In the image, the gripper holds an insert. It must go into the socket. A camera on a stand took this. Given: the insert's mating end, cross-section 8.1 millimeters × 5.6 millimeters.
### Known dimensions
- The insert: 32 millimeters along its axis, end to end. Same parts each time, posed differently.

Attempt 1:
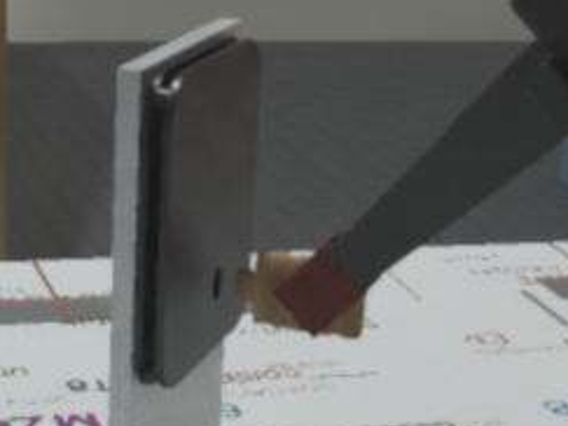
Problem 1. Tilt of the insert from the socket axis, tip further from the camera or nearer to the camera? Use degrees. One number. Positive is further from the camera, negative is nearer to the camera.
1
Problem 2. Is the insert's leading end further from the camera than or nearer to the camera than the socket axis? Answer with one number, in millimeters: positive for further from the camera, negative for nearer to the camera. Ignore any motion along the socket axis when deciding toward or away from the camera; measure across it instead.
-1.2
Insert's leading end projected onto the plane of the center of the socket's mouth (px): (216, 280)
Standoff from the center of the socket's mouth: 5.5 mm

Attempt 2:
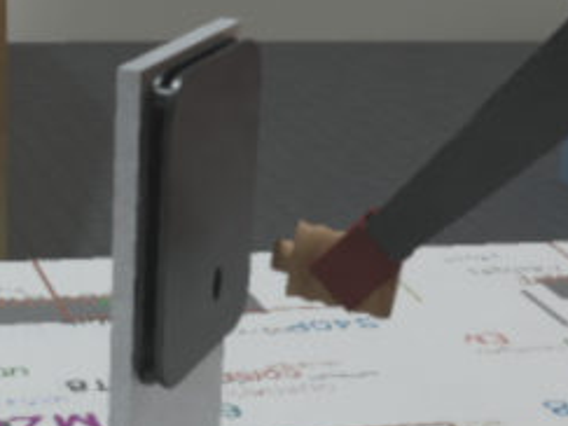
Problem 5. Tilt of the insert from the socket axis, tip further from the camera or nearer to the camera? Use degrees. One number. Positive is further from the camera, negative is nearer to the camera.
-2
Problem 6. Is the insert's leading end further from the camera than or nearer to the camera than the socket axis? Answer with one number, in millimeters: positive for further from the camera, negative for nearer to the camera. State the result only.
9.0
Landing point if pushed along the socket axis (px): (232, 248)
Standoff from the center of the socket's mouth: 10.9 mm

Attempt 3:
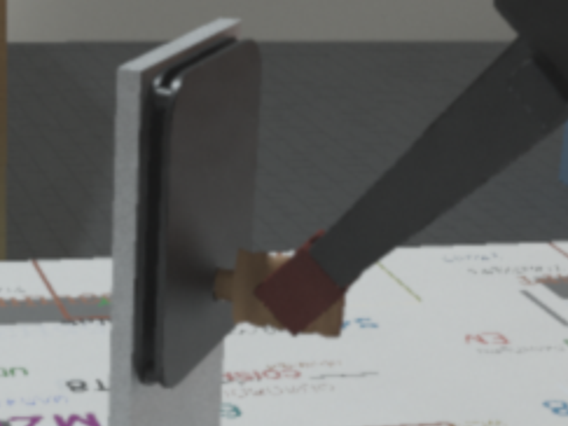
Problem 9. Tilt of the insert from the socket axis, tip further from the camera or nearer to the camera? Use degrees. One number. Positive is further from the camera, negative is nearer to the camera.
0
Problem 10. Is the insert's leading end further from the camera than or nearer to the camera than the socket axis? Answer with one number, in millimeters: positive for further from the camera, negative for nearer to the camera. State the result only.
0.0
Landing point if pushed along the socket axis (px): (217, 283)
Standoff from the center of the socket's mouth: 0.2 mm

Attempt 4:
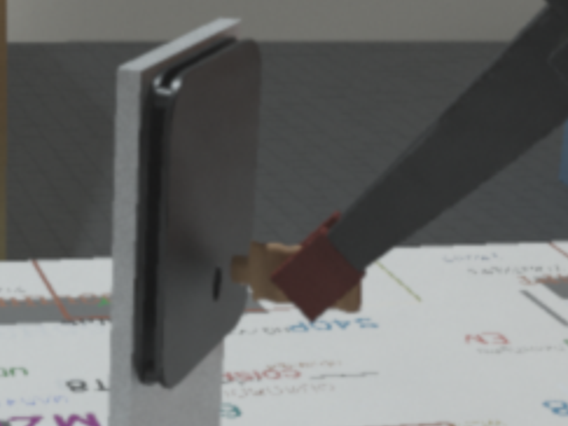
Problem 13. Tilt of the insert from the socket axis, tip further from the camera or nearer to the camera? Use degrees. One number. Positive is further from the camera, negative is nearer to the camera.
-3
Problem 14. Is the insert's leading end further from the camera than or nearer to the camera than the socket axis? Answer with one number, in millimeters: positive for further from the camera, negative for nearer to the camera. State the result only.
1.2
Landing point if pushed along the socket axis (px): (221, 266)
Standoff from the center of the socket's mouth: 3.2 mm
